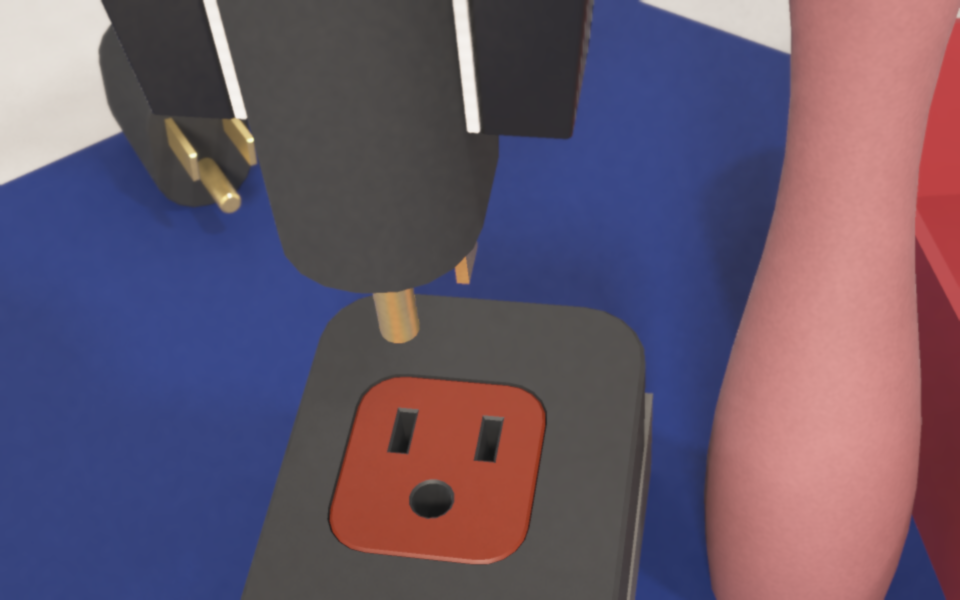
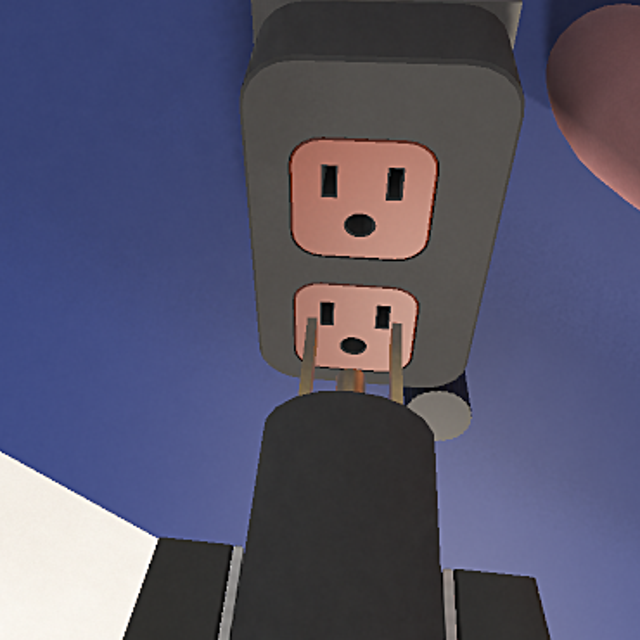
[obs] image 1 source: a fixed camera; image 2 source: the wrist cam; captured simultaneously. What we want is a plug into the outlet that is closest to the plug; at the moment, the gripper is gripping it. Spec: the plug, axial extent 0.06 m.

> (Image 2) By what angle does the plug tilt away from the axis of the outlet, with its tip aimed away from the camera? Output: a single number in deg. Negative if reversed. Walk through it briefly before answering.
If it were straight, the plug would be seen about 52° from end-on
It's seen about 52° from end-on
Its tail end leans 52 - 52 = 0°
Final answer: 0
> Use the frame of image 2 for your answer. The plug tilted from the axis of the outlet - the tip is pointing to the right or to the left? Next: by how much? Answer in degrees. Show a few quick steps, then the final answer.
Tip at [352, 352]
30 mm back along its center line: [342, 539]
If it were straight, that would be at [342, 539]
The difference has a component of 0.2 px to the right
At about 7.88 px/mm, that's 0.2 / 7.88 = 0.0 mm
Its tail end leans asin(0.0 / 30) = 0° that way
Final answer: 0°
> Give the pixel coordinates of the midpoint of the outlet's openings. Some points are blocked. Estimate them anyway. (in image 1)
[439, 464]
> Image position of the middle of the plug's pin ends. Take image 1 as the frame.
[410, 293]
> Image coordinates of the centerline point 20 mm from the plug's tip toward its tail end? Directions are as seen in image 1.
[390, 177]
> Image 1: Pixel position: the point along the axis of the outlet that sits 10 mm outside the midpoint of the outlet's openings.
[432, 423]
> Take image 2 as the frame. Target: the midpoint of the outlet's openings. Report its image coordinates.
[361, 203]
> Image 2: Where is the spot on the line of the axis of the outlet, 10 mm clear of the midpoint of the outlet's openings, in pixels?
[359, 237]
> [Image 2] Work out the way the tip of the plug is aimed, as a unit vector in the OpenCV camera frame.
[0.12, -0.66, 0.74]
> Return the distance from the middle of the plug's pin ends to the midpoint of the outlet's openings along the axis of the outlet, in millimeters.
37.2 mm
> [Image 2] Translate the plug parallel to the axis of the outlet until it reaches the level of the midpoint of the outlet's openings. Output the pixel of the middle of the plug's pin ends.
[361, 202]
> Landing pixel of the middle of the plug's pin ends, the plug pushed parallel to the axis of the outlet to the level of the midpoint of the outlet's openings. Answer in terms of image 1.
[439, 463]
